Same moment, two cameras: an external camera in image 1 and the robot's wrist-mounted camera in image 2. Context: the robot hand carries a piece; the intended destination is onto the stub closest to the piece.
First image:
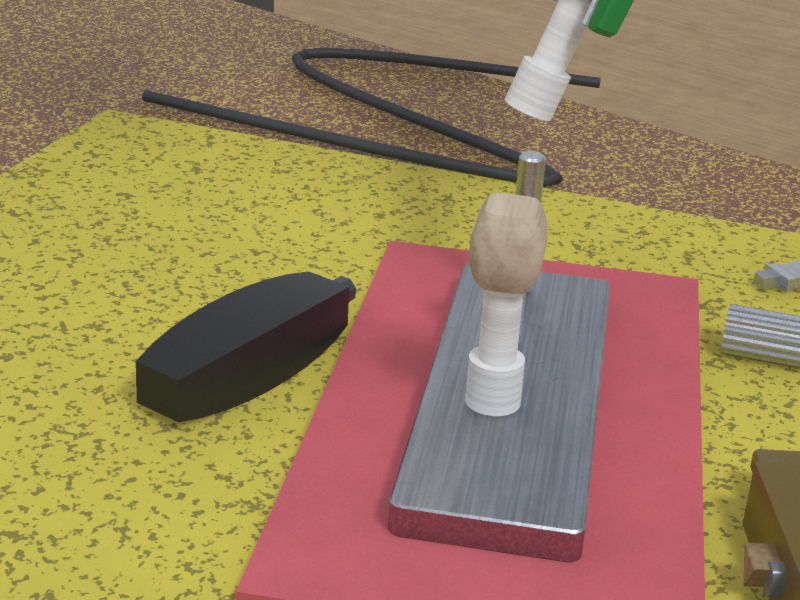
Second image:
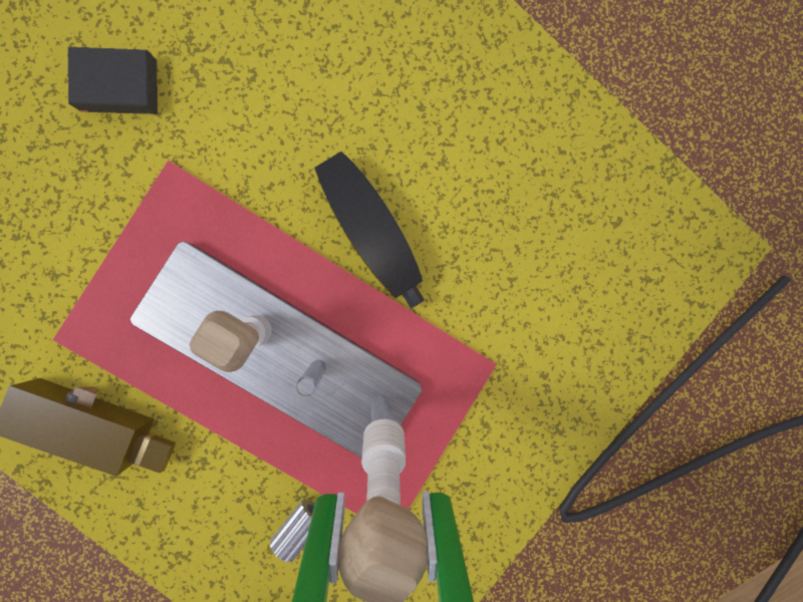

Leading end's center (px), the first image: (527, 110)
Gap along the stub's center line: 13.3 mm
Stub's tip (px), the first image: (532, 155)
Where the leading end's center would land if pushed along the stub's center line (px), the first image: (522, 155)
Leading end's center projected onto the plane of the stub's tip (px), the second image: (382, 423)
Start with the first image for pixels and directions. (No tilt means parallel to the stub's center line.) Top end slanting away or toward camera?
away
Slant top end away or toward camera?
toward
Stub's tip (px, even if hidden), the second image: (382, 432)
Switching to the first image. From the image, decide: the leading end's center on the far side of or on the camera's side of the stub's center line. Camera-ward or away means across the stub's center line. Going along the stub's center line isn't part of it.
Camera's side
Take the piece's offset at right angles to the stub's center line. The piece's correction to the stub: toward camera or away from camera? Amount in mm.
Away from camera, 1.4 mm.
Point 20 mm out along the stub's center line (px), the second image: (384, 451)
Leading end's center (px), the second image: (384, 435)
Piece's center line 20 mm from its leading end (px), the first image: (558, 43)
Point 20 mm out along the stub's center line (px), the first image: (540, 86)
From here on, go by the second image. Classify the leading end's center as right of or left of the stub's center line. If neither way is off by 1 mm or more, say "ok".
ok
